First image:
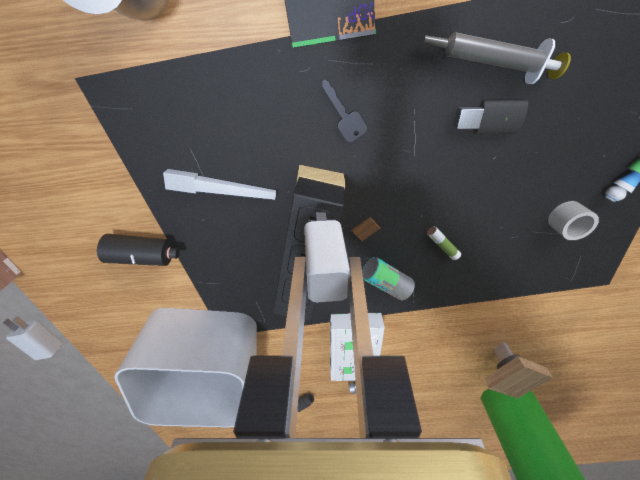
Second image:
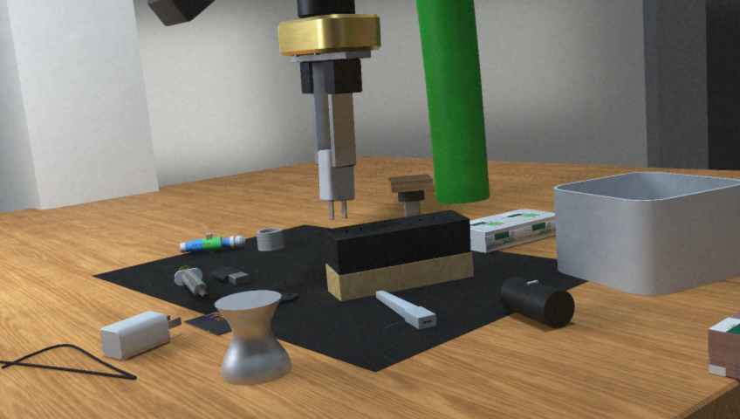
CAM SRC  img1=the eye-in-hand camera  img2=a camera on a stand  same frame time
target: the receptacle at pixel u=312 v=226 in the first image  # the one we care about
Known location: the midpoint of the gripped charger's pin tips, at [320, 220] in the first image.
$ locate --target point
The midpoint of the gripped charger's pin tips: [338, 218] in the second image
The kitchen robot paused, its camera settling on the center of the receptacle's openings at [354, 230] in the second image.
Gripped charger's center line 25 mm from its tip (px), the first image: [323, 245]
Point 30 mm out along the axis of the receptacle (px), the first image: [308, 250]
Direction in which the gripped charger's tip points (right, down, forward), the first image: [-0.09, -0.65, 0.76]
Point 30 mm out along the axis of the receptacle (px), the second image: [352, 196]
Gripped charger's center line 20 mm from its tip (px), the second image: [337, 195]
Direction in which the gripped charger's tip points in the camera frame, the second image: [0.04, 1.00, 0.07]
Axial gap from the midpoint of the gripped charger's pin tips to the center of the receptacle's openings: 11 mm
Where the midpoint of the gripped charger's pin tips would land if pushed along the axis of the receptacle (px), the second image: [339, 231]
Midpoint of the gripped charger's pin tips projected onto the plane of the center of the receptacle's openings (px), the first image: [321, 212]
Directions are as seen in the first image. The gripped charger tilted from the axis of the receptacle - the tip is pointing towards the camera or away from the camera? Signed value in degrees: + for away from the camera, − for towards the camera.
-5.5
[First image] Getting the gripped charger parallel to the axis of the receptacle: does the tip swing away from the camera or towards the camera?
Away
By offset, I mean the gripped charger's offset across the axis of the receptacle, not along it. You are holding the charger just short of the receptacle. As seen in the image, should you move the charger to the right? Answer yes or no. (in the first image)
No
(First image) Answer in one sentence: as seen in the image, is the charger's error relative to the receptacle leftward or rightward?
Its error is rightward.
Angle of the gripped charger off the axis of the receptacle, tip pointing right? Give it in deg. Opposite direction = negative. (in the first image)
-8.9
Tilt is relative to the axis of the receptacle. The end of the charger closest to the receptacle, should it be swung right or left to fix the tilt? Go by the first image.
It should be swung right.
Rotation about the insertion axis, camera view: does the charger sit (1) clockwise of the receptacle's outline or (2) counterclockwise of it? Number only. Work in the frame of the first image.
2
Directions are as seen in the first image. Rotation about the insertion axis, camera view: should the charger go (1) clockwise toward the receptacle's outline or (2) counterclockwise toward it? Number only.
1
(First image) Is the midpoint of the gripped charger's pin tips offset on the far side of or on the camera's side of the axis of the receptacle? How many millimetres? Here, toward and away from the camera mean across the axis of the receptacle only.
Camera's side, 13 mm
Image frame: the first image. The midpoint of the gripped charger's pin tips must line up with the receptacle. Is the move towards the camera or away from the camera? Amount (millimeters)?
Away, 13 mm
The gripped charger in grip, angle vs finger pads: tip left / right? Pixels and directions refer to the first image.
Left
